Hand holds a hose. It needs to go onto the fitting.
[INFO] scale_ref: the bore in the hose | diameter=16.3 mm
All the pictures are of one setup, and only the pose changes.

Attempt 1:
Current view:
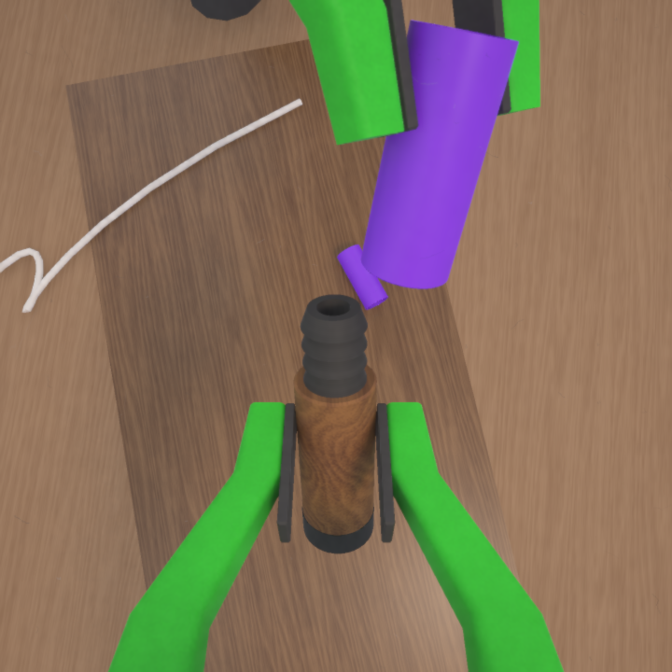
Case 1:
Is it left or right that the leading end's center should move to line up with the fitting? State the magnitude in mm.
16 mm left

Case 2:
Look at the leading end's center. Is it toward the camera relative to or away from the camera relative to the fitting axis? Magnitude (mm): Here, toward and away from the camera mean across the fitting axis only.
2 mm toward

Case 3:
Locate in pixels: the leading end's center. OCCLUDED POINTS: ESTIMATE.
x=404, y=268

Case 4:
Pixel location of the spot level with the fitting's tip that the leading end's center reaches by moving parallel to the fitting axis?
x=401, y=311

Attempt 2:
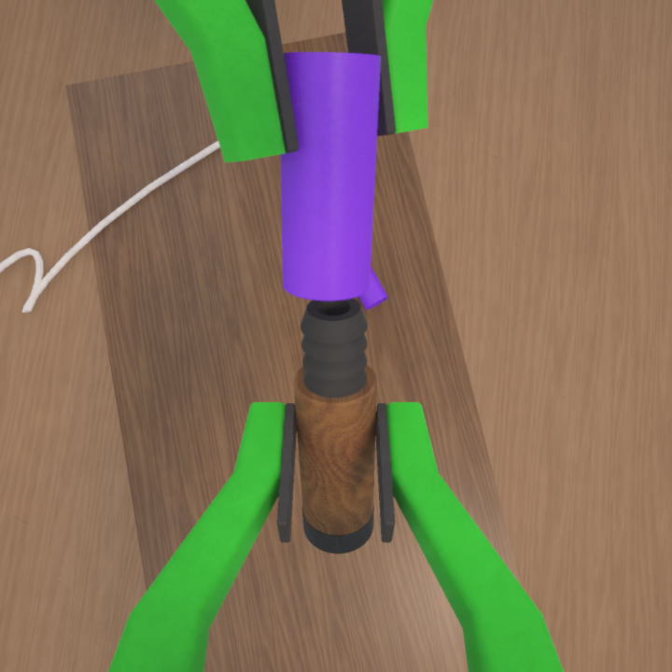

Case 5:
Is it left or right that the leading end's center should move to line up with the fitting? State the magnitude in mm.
2 mm right

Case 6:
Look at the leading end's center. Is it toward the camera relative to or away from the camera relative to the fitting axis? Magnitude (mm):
2 mm toward

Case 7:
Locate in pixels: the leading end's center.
x=326, y=286

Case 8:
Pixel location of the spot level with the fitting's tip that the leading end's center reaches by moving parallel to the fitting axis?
x=326, y=311

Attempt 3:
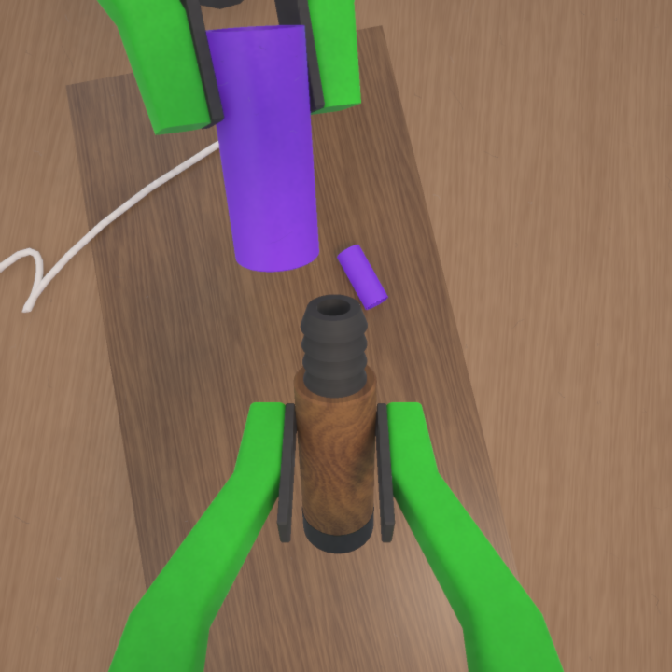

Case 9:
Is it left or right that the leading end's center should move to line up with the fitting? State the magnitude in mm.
12 mm right

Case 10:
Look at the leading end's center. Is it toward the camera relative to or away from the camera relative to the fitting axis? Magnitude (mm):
7 mm away

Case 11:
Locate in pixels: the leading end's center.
x=277, y=254

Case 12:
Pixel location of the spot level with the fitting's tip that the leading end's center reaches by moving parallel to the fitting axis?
x=280, y=294

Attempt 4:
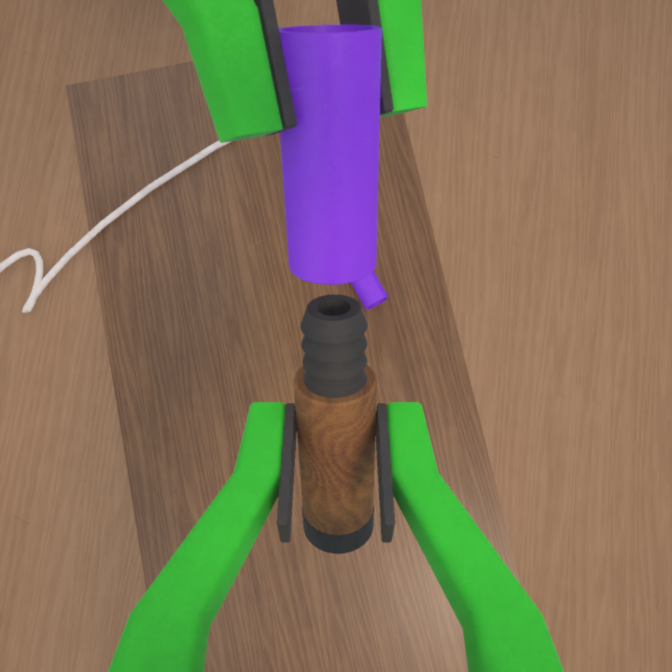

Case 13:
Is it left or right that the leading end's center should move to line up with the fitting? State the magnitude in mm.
0 mm

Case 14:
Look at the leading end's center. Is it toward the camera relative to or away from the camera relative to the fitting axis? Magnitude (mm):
0 mm

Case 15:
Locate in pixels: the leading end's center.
x=332, y=265

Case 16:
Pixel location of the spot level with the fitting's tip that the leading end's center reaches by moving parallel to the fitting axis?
x=333, y=307

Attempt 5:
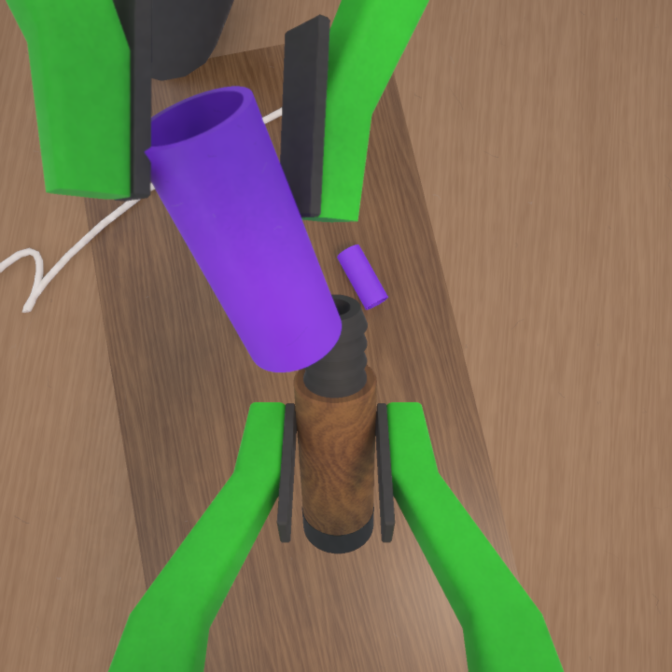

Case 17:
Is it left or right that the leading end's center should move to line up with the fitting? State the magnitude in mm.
8 mm right

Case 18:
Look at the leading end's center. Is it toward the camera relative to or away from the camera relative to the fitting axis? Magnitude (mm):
18 mm toward

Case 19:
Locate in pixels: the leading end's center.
x=295, y=336

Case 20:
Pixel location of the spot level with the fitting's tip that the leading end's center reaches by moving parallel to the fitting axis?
x=296, y=353

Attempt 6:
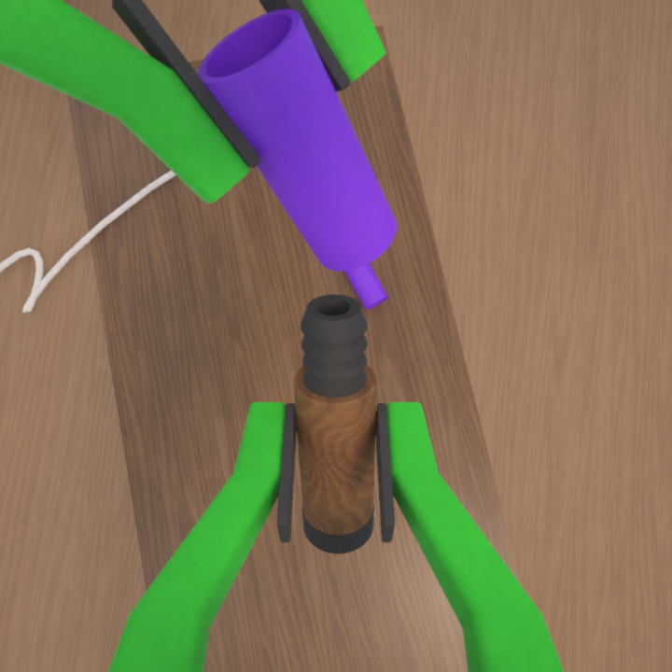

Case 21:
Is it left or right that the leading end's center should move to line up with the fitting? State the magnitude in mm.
5 mm left

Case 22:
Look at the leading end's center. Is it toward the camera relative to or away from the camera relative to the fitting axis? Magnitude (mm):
4 mm away

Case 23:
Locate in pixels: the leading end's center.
x=356, y=238

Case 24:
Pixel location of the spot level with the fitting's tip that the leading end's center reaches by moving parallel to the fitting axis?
x=355, y=299

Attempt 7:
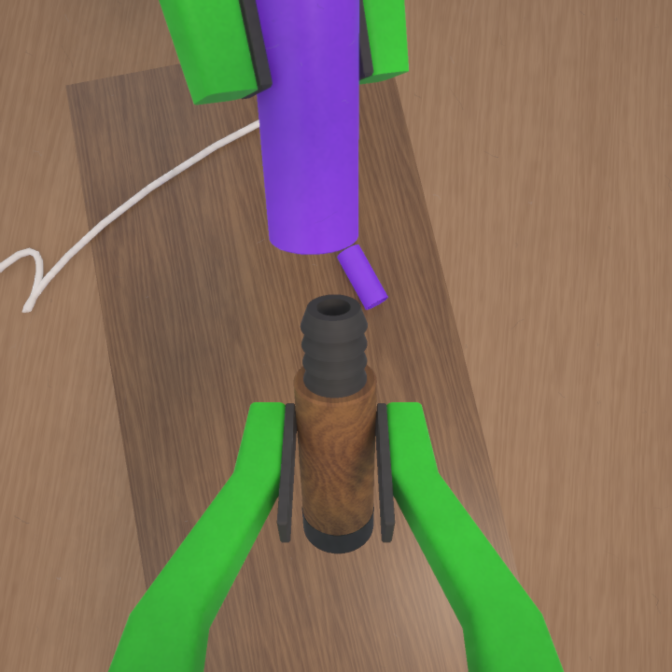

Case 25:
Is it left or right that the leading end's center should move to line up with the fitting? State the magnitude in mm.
4 mm right

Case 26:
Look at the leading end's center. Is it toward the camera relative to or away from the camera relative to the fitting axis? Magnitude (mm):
1 mm away

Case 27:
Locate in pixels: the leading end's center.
x=313, y=236

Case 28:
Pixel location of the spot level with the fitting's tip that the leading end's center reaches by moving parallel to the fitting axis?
x=316, y=305

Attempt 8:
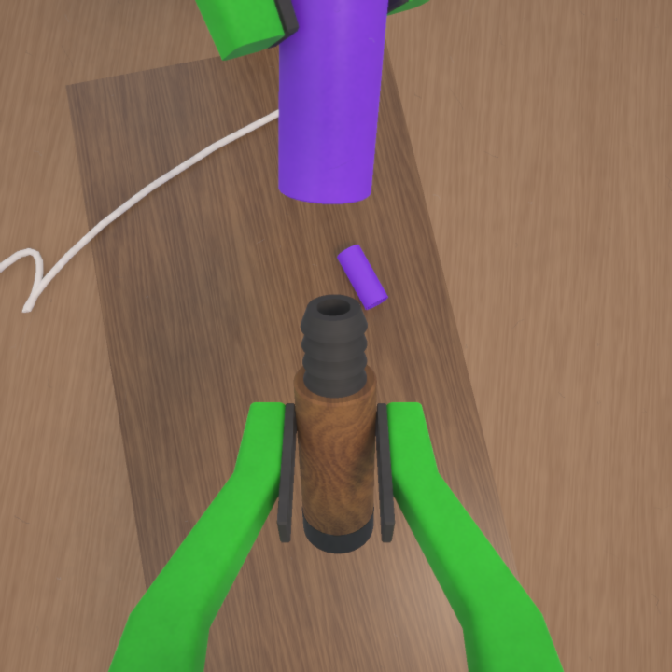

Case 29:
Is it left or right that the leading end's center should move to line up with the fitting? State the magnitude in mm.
1 mm right

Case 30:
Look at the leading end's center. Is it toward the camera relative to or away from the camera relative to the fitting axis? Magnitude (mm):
2 mm away

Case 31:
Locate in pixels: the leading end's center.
x=324, y=190

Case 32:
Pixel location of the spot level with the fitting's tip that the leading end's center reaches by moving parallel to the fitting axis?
x=328, y=303
